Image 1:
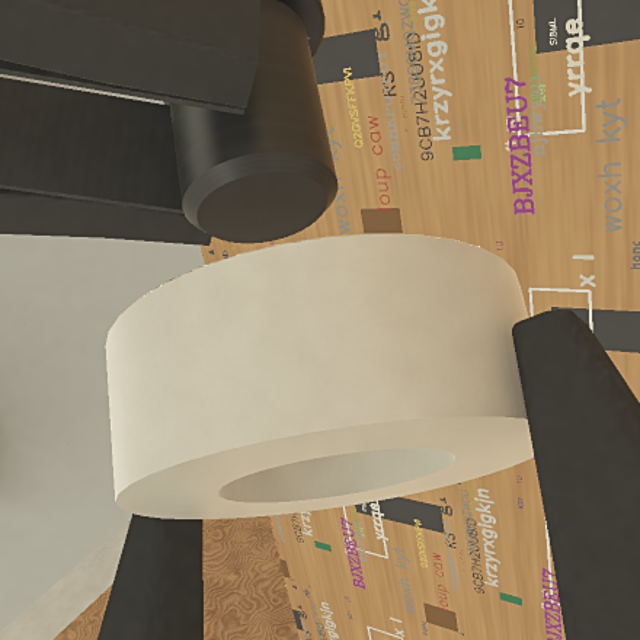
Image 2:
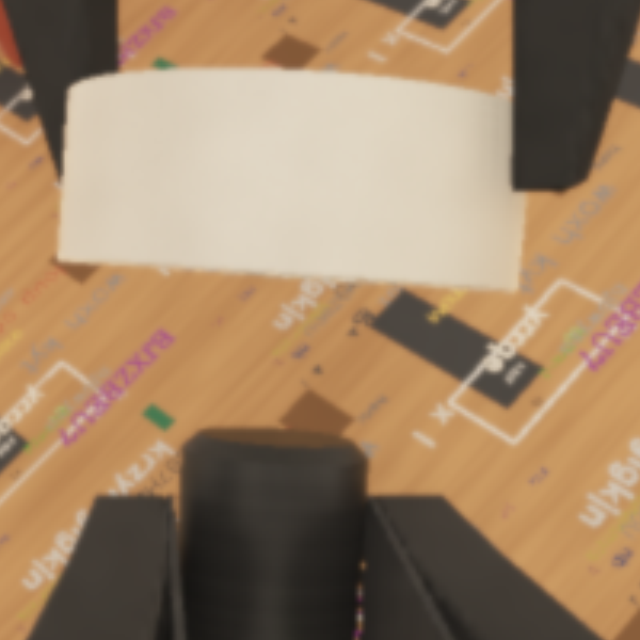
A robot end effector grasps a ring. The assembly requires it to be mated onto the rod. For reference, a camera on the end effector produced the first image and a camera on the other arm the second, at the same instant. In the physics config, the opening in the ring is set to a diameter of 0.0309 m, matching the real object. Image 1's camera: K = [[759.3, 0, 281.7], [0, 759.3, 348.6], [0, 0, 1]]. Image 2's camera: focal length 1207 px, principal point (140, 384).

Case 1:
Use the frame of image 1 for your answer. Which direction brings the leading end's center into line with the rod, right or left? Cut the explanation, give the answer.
left
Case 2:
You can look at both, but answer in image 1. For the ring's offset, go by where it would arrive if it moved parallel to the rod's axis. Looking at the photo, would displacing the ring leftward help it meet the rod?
Yes
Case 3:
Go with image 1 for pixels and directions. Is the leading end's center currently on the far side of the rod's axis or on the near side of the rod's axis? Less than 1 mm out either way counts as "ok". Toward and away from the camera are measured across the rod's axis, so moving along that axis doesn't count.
far side
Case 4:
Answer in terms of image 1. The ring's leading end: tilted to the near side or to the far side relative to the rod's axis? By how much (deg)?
near side, 1°
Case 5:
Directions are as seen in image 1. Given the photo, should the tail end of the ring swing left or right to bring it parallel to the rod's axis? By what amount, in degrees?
right, 1°
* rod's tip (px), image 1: (262, 210)
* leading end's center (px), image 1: (312, 332)
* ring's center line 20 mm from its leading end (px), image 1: (335, 474)
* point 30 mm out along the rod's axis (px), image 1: (294, 405)
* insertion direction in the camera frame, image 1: [-0.15, -0.93, 0.35]
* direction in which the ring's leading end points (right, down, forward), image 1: [-0.14, -0.93, 0.34]
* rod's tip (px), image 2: (275, 436)
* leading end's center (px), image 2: (282, 276)
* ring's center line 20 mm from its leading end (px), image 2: (295, 114)
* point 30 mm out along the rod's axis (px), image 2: (291, 190)
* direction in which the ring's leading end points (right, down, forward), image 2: [-0.07, 0.99, 0.09]
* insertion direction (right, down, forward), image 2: [-0.06, 1.00, 0.08]
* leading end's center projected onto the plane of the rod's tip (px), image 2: (272, 432)
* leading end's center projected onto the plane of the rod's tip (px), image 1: (290, 210)
